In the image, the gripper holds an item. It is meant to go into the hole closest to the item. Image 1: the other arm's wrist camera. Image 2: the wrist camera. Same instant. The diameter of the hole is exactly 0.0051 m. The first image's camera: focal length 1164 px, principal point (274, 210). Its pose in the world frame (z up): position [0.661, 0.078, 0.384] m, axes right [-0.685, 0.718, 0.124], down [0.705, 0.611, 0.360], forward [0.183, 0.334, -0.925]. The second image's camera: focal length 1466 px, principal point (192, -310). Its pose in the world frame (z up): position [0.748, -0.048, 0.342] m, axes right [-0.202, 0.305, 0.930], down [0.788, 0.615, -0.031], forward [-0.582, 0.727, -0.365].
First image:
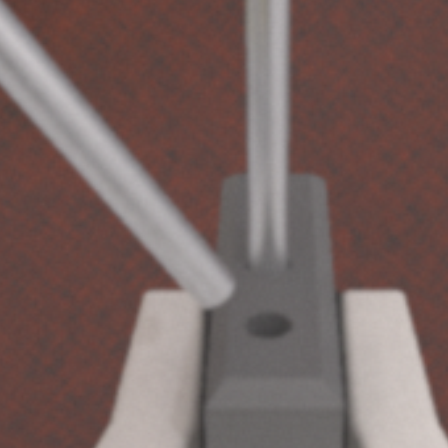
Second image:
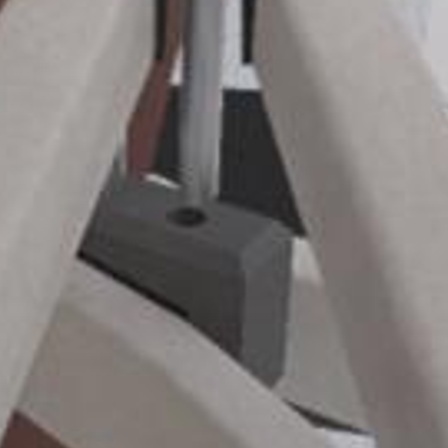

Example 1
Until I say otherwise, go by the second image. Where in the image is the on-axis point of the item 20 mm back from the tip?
(201, 95)

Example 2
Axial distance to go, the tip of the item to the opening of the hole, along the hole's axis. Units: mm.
6.8 mm

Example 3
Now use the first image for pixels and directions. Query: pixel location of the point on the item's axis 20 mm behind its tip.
(106, 163)

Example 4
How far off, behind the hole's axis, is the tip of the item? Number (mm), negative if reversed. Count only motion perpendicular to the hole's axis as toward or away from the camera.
-3.8

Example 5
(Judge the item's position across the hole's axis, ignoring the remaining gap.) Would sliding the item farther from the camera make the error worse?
No

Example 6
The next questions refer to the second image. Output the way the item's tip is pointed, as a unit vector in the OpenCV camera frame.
[-0.02, 0.76, 0.65]

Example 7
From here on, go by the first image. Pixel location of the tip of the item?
(217, 291)

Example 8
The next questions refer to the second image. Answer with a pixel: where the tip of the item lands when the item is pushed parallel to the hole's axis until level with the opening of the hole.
(194, 242)

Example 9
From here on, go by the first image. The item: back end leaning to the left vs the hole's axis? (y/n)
yes

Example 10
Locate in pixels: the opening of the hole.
(267, 324)

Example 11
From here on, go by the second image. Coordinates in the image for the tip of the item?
(197, 191)

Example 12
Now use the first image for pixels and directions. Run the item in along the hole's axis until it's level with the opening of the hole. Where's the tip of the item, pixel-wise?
(218, 345)

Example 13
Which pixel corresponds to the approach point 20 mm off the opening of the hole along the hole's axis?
(267, 159)

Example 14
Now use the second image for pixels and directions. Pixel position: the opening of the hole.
(186, 215)

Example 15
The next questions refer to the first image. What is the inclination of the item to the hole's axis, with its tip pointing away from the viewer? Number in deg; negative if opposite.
13

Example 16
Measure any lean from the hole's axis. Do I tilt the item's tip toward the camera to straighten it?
Yes.

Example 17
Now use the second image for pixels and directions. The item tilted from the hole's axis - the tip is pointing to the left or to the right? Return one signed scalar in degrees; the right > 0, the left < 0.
1

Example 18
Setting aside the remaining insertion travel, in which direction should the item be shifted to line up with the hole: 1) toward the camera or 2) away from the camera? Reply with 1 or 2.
2
